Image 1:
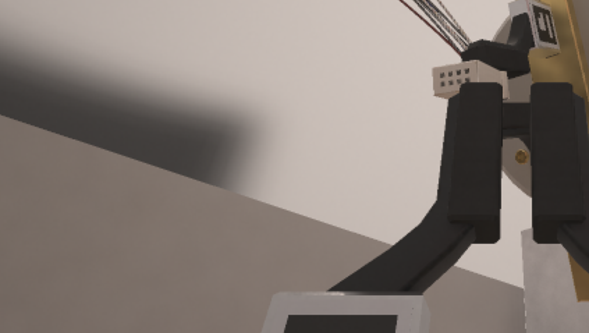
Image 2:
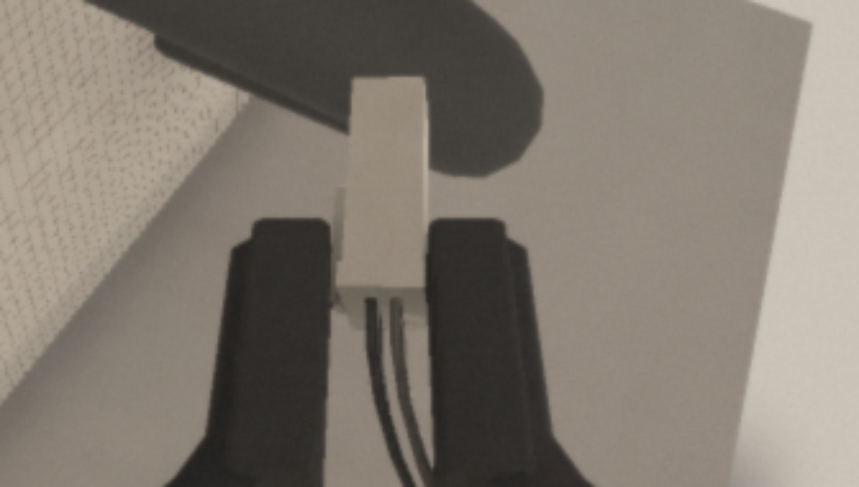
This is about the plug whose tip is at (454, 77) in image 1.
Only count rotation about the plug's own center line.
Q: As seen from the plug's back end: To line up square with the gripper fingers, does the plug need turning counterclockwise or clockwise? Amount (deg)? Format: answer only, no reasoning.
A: Clockwise, 5°
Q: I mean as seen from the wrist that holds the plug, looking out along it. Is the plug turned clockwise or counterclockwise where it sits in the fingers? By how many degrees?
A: Counterclockwise, 5°
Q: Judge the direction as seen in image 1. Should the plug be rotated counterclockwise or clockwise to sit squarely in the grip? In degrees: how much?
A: Counterclockwise, 5°
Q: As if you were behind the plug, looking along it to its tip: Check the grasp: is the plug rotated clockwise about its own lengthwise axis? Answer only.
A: No
